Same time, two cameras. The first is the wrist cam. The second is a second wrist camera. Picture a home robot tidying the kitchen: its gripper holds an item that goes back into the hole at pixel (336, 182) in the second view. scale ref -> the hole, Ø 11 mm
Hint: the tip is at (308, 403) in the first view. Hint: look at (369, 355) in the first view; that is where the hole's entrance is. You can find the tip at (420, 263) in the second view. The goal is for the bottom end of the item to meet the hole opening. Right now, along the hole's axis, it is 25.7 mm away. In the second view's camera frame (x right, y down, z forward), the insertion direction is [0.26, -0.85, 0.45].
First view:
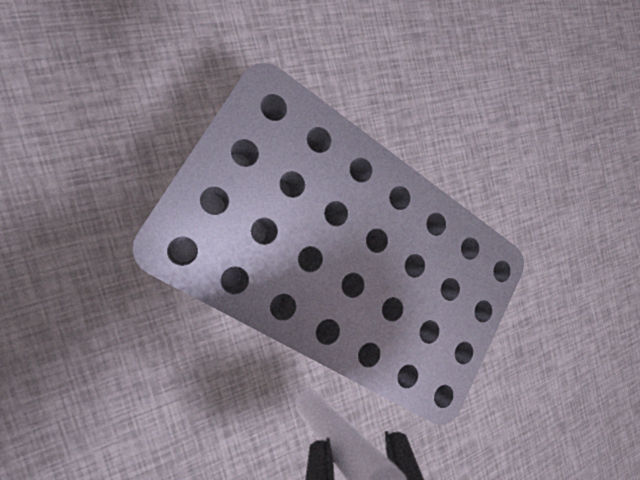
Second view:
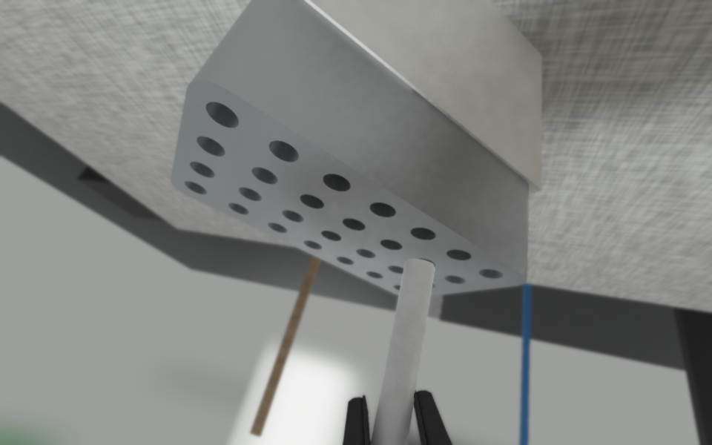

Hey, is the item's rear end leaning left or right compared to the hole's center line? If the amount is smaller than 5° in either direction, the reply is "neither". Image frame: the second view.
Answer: neither

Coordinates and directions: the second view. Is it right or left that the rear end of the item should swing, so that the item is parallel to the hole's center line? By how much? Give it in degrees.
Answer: 2° left

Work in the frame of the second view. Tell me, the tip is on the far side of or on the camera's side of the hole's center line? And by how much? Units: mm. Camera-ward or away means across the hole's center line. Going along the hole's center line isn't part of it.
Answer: 7.0 mm to the camera's side

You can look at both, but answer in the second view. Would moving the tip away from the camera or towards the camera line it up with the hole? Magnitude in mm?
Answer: 7.0 mm away

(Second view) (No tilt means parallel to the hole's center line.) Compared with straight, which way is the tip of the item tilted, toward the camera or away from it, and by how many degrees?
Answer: Toward the camera, 6°

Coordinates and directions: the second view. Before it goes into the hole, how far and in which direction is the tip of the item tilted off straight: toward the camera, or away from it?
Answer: 6° toward the camera

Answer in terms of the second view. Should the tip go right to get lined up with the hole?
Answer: no

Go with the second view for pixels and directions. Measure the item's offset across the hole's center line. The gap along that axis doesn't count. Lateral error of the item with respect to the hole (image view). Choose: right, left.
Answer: Right
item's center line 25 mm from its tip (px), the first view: (332, 430)
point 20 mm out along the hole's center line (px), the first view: (392, 369)
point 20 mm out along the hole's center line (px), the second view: (320, 228)
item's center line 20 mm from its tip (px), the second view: (409, 326)
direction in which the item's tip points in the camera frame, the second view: [0.24, -0.90, 0.36]
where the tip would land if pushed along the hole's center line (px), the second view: (432, 197)
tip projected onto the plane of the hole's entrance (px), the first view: (290, 377)

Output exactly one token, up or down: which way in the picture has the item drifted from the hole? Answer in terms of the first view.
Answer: down

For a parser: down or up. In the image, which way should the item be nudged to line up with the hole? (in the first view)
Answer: up
